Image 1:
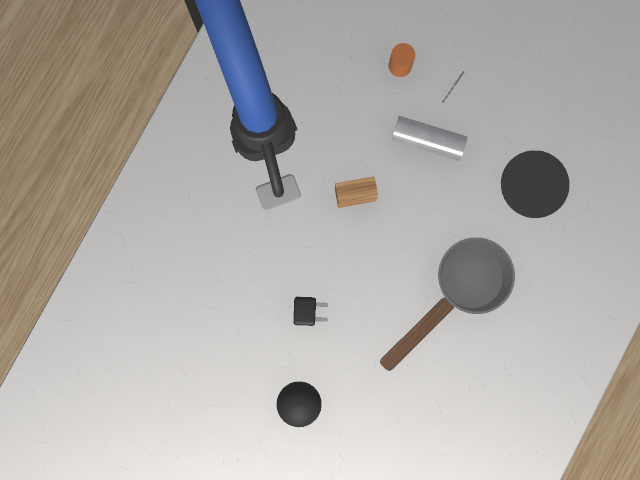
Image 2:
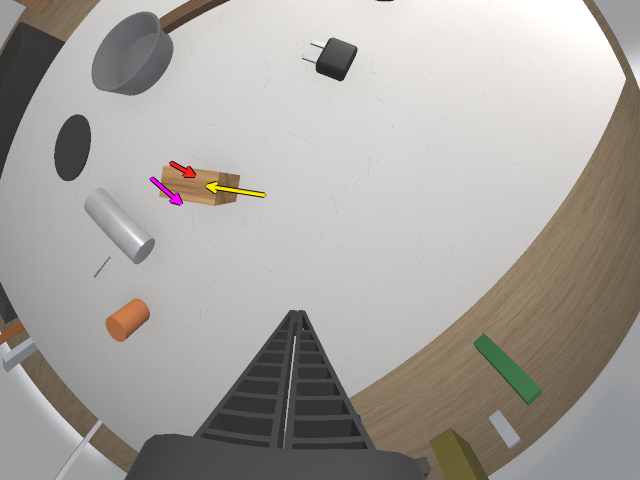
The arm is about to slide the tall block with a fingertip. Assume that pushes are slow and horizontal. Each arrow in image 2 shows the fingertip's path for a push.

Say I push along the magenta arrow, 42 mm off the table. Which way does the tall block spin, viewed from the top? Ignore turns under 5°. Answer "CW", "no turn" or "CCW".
CCW
